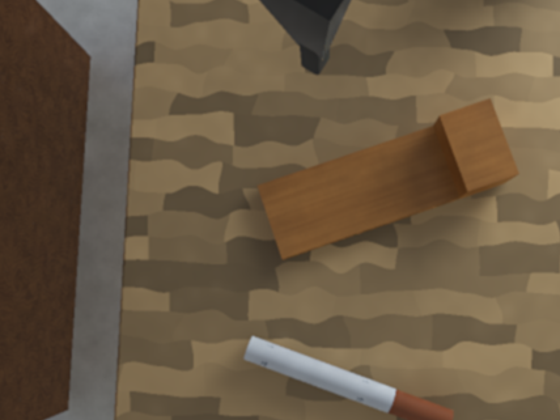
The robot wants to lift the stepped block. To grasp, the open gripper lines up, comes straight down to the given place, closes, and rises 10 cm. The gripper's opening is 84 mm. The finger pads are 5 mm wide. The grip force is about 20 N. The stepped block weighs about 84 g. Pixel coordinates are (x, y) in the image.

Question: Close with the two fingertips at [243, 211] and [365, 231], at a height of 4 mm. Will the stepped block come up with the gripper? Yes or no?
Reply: No
